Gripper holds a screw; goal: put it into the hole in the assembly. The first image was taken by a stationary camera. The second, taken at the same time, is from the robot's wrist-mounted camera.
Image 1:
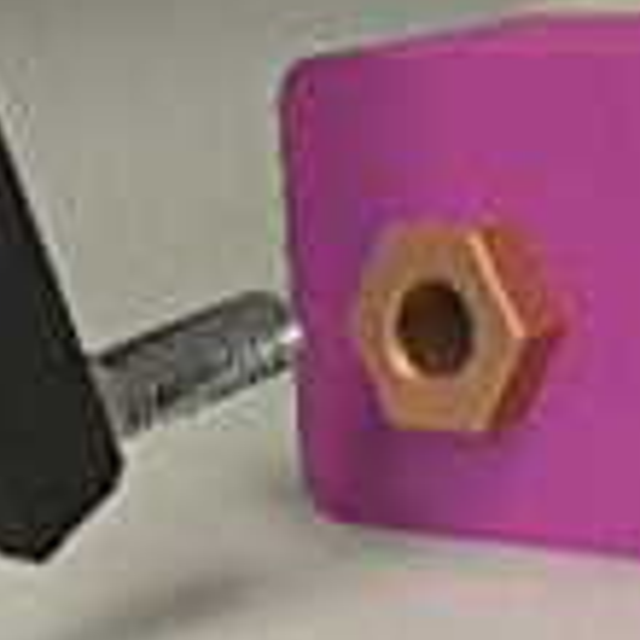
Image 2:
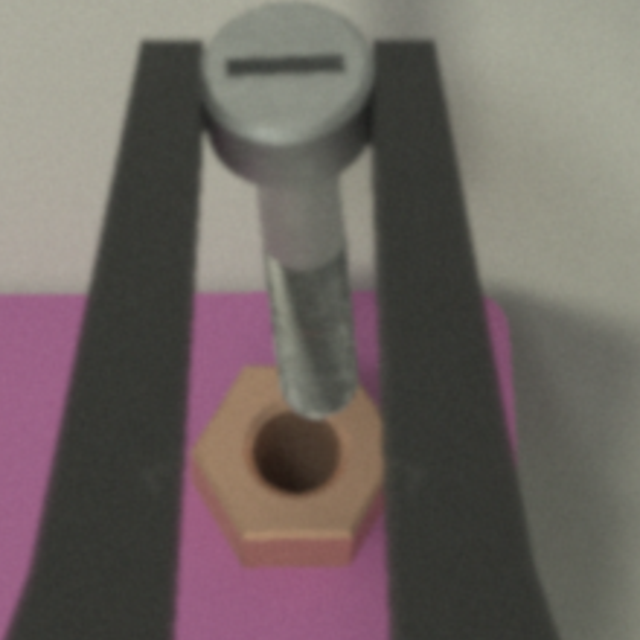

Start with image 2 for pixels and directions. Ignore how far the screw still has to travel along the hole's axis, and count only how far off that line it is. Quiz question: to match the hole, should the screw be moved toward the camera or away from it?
Away from it
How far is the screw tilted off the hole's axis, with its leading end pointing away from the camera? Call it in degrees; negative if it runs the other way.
-3.5
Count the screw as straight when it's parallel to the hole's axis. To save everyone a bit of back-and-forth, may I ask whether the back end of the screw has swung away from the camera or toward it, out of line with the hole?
Away
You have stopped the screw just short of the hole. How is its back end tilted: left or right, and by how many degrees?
Left, 4.2°
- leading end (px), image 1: (269, 330)
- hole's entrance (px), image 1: (428, 332)
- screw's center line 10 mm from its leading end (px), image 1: (180, 367)
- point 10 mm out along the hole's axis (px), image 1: (341, 357)
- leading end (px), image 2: (319, 384)
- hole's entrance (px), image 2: (296, 447)
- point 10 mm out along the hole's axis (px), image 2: (297, 386)
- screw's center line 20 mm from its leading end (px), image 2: (302, 229)
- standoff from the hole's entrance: 15.7 mm
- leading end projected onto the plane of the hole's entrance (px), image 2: (316, 480)
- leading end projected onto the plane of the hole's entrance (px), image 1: (409, 291)
